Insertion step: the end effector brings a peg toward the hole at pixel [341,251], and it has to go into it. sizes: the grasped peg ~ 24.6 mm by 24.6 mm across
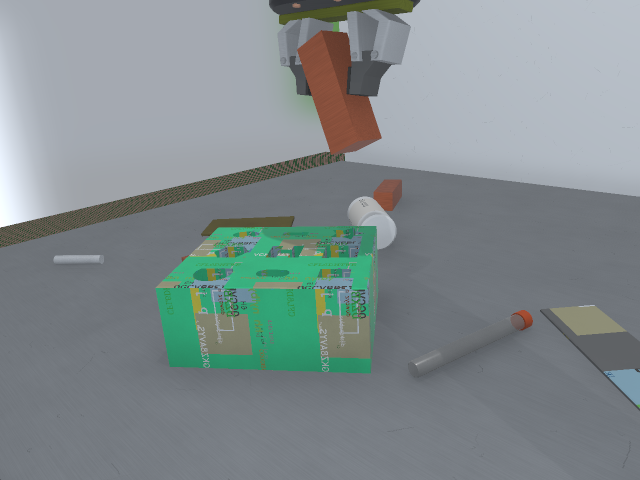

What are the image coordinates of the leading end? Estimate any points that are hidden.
(356, 146)
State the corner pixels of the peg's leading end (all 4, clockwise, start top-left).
(331, 154), (357, 141), (381, 138), (355, 151)
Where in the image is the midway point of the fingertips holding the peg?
(335, 95)
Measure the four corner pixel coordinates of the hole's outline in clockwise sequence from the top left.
(326, 245), (359, 245), (357, 257), (321, 257)
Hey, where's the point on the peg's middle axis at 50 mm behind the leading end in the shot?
(332, 74)
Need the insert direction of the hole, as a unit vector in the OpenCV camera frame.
[0.06, 0.94, 0.33]
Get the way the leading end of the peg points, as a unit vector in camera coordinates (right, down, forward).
[0.31, 0.95, -0.02]
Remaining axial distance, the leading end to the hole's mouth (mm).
76.2 mm
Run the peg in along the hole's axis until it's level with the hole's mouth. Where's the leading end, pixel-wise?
(360, 255)
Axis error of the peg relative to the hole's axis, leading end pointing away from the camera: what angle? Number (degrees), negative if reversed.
-19
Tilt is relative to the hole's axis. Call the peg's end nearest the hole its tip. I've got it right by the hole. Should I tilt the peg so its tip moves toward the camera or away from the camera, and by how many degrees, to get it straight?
Tip away from the camera, 19°
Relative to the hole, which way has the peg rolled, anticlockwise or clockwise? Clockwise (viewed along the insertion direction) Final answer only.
clockwise
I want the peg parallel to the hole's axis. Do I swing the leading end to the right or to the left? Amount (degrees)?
left, 16°
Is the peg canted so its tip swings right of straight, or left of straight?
Right
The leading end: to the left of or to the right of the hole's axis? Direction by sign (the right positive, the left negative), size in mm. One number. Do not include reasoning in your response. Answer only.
+13.6
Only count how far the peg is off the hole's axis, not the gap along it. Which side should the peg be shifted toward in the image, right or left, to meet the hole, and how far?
Left, 13.6 mm
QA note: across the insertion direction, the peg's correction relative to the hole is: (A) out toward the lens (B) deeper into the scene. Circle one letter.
B
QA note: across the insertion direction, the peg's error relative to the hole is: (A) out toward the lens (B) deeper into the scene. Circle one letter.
A
